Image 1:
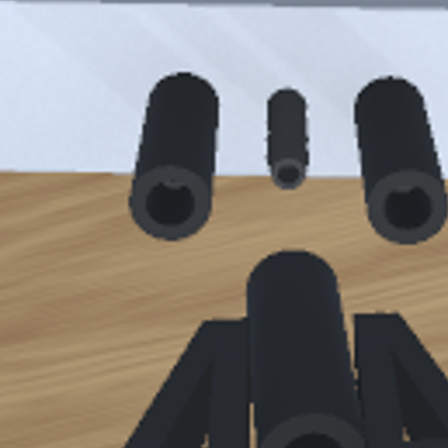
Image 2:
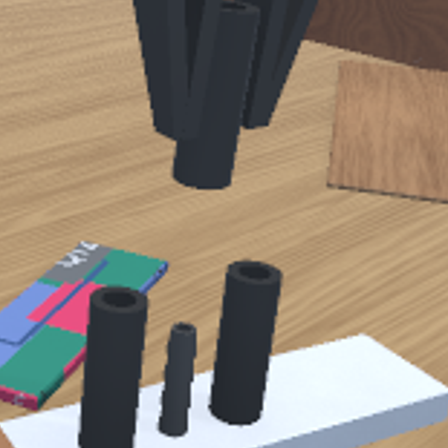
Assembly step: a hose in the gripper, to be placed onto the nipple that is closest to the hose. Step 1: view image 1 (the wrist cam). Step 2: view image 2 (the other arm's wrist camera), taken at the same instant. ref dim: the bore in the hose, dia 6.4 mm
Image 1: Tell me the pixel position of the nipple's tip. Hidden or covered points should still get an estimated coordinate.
(288, 174)
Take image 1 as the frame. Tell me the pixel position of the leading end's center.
(291, 289)
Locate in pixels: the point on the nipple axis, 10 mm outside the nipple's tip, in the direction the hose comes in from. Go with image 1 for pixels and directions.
(289, 209)
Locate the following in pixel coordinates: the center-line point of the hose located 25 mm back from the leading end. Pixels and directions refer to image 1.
(307, 420)
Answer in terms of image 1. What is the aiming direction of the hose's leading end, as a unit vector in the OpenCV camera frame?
[-0.06, -0.27, 0.96]
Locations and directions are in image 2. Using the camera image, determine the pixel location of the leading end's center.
(200, 180)
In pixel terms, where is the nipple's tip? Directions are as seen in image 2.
(184, 328)
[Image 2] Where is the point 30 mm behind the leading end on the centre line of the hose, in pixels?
(227, 14)
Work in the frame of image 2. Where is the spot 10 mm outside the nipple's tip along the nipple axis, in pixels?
(189, 280)
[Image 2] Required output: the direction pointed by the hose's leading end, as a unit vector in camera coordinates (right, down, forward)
[-0.10, 0.92, 0.37]
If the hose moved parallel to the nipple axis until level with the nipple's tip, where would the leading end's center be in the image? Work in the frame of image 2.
(183, 327)
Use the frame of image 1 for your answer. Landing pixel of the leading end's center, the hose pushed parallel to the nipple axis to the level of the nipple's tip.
(288, 173)
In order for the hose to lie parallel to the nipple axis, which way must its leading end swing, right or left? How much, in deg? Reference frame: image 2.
right, 2.3°
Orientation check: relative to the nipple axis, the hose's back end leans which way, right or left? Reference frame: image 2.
right
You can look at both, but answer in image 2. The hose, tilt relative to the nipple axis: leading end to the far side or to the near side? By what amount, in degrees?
near side, 1.6°
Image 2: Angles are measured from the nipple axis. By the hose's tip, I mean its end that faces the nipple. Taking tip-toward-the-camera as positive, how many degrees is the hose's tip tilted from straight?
1.6 degrees
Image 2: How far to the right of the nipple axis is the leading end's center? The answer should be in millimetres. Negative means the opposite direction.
0
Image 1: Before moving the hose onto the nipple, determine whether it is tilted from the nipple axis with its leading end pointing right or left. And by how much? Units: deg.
left, 2.8°
